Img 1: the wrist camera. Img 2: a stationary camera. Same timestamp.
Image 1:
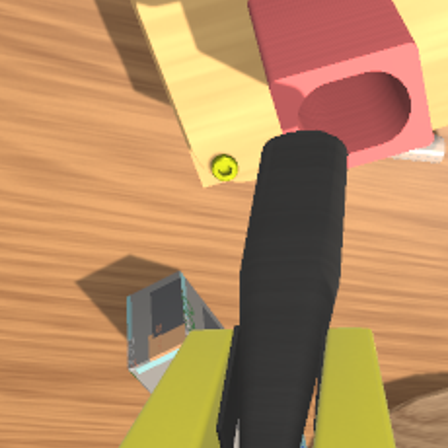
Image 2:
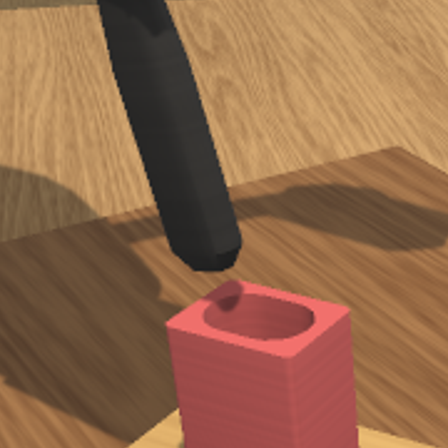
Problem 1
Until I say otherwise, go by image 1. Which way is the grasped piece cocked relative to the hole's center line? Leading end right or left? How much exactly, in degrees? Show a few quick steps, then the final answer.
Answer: Leading end at (306, 143)
50 mm back along its center line: (282, 341)
If it were straight, that would be at (360, 326)
The difference has a component of 79.1 px left
At about 7.44 px/mm, that's 79.1 / 7.44 = 10.6 mm
Its tail end leans asin(10.6 / 50) = 12° that way, so its leading end points right
Final answer: Right, 12°
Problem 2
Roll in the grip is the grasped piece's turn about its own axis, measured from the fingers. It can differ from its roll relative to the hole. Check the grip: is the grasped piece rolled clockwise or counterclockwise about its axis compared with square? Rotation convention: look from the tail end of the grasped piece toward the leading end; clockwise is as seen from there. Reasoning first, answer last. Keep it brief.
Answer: Across its leading end, its midline runs from (281, 144) to (331, 142)
Square in the fingers, that would run from (281, 143) to (331, 143)
So it's rolled about 2° counterclockwise
Final answer: Counterclockwise
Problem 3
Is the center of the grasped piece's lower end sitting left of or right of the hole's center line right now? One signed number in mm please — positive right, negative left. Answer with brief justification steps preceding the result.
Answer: Leading end at (306, 143), hole at (354, 114)
Gap along the axis ≈ 7.2 mm
Pushed straight in, it lands at (300, 123)
Its miss has a component of 54.1 px left
Scale that way ≈ 5.66 px/mm
Offset = 54.1 / 5.66 = 9.6 mm
Final answer: -9.6
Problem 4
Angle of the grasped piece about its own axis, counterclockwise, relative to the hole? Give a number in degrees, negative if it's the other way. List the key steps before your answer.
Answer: Across its leading end, its midline runs from (281, 144) to (331, 142)
Matched to the hole, that would run from (281, 147) to (331, 139)
So it's rolled about 7° clockwise
Final answer: -7
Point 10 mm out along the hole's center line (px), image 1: (365, 142)
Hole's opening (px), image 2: (259, 316)
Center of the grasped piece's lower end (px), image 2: (213, 266)
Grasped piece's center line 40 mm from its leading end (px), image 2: (143, 43)
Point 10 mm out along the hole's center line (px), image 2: (253, 266)
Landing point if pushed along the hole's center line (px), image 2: (217, 302)
